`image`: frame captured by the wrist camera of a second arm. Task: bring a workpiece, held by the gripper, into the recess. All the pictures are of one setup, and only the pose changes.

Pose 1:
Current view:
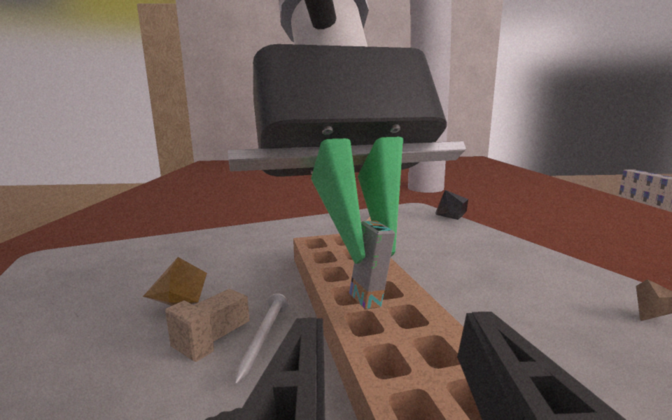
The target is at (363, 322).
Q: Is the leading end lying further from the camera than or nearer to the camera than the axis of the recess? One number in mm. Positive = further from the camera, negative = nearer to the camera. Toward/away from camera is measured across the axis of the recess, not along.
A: -1.0
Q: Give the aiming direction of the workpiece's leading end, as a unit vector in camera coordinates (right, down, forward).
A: [-0.13, 0.95, 0.27]
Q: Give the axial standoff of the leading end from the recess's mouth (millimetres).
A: 12.7

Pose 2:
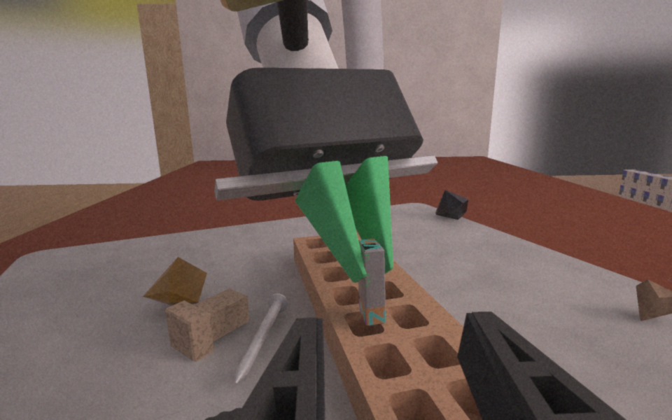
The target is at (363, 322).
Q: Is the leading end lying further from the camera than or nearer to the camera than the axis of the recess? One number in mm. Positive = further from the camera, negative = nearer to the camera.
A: 1.2
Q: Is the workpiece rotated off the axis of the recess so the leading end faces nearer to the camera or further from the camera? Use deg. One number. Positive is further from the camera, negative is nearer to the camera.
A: 0
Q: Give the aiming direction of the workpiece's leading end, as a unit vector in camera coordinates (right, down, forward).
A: [0.05, 0.96, 0.26]
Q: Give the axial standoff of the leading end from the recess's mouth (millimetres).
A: 2.5

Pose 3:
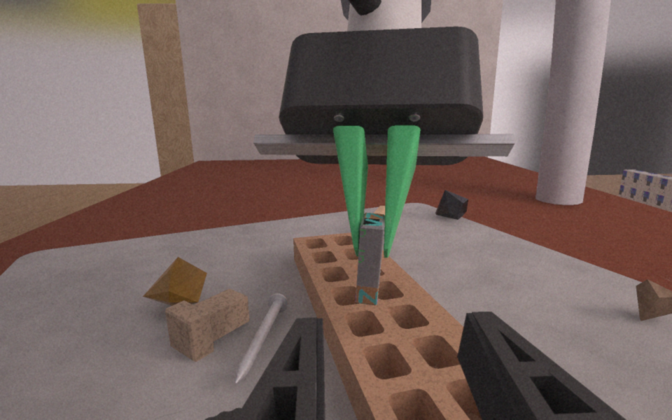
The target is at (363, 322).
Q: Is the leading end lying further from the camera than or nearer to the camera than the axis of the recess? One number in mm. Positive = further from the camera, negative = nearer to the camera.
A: -6.5
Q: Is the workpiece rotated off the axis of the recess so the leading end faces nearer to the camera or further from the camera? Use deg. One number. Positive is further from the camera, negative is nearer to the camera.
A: 6
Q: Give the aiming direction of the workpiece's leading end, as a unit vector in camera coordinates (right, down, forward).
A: [-0.04, 0.93, 0.37]
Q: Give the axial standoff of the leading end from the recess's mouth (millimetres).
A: 18.6

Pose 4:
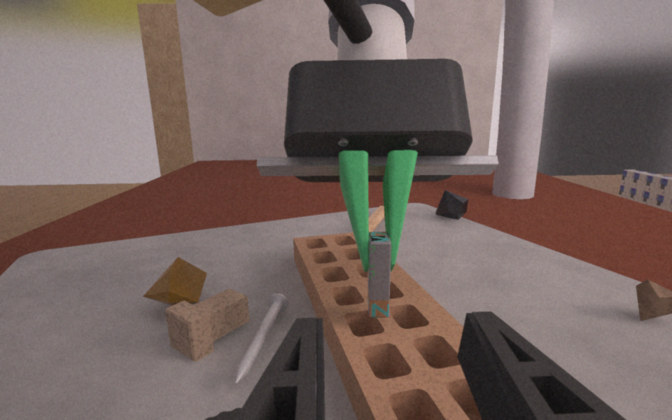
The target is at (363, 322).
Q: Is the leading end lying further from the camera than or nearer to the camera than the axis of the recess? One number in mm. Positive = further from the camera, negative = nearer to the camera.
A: 2.3
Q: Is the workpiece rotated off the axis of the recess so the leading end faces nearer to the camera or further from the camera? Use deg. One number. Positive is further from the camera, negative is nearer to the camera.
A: 0
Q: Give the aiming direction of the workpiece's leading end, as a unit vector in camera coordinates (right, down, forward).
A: [0.01, 0.96, 0.27]
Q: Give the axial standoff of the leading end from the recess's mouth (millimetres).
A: 6.1

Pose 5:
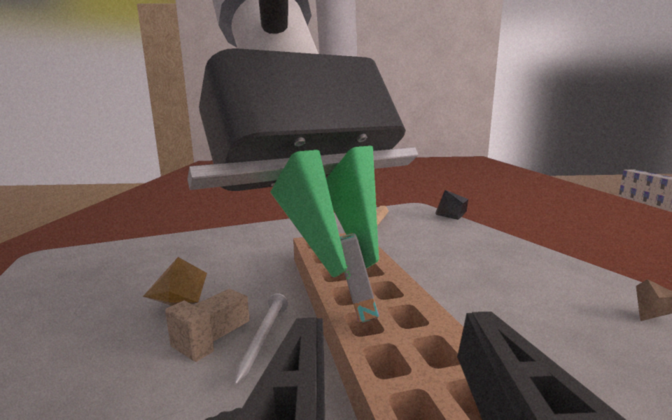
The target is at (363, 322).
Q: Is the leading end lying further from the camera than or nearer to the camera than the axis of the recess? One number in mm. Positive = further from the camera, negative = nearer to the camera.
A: -6.9
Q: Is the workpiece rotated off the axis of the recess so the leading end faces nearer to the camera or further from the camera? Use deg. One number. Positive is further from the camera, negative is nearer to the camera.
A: -10
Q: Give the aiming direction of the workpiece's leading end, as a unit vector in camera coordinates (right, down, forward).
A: [0.27, 0.96, 0.07]
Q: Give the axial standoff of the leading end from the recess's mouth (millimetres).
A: 8.5

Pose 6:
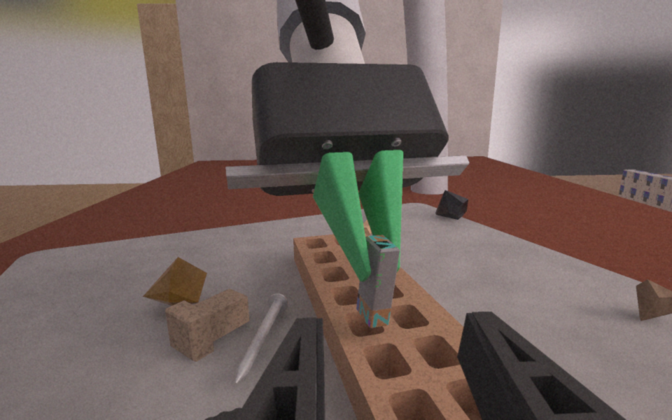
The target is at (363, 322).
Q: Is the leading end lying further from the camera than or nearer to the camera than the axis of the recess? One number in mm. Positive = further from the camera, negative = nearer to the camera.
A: -9.7
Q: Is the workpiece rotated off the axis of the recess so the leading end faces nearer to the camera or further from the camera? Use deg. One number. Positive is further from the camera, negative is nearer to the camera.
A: 3
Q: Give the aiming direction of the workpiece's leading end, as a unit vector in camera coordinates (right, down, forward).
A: [-0.08, 0.94, 0.33]
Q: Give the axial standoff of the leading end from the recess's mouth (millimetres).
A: 8.8

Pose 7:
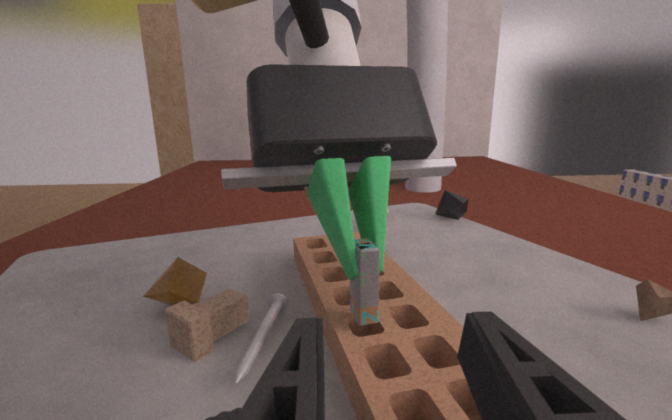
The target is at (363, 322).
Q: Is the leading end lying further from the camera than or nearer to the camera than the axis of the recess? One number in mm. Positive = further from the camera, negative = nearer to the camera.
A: 0.0
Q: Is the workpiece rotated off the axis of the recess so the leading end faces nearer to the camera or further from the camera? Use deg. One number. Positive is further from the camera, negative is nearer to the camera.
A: 0
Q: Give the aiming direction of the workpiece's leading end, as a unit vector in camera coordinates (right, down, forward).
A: [0.01, 0.96, 0.27]
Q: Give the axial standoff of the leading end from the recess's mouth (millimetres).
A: 3.2

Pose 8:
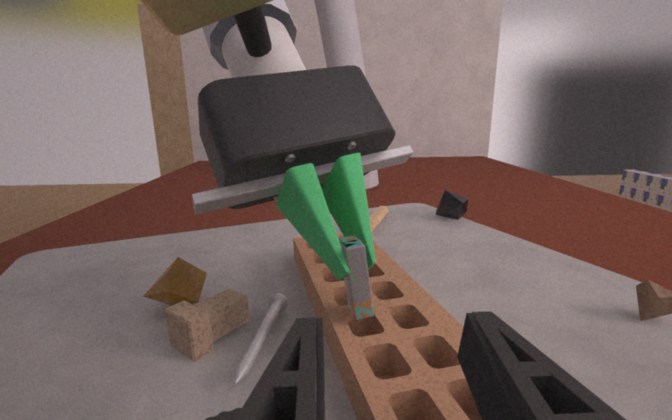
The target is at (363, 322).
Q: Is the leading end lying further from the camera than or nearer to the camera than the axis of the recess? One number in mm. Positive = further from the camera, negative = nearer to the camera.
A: 5.4
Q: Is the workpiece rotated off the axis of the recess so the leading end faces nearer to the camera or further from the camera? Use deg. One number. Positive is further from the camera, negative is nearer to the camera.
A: 2
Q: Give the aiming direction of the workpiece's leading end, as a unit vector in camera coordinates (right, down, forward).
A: [0.14, 0.95, 0.29]
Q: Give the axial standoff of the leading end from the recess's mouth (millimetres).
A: 3.1
